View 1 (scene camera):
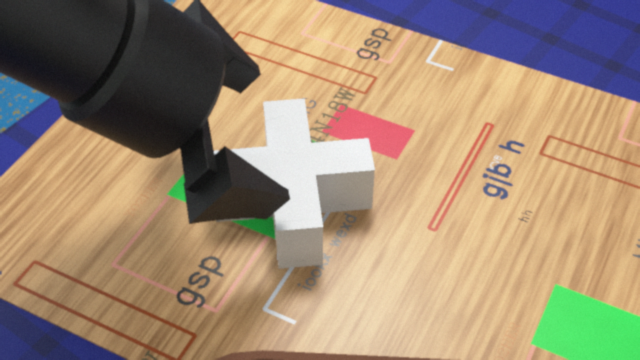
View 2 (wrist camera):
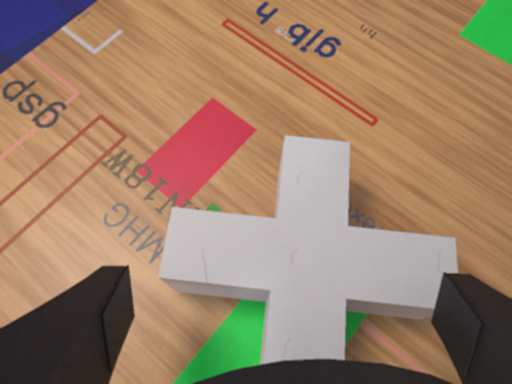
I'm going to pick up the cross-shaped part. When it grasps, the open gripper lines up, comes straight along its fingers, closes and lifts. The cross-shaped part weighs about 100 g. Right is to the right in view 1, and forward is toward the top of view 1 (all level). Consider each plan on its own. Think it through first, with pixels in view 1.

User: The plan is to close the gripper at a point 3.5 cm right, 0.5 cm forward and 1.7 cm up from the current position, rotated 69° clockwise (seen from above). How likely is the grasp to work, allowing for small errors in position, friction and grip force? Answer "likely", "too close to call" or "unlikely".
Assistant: Open fingertips: [258, 140] and [398, 78]
Their height above the table: 5.9 cm
Way in: clear.
Between the pads: nothing. They close 3.0 cm short of it.
Answer: unlikely

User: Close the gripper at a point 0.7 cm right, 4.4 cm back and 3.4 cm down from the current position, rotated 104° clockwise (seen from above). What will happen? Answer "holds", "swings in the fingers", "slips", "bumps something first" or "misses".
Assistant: Open fingertips: [194, 240] and [358, 246]
Their height above the table: 0.8 cm
Way in: a finger hits the cross-shaped part at [361, 165].
Answer: bumps something first

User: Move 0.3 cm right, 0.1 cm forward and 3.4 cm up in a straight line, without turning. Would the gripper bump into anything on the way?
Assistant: Path of the gripper's tip: [263, 138] to [265, 89]
Height above the table: 4.2 cm to 7.6 cm
Nothing is in the way.
Answer: No
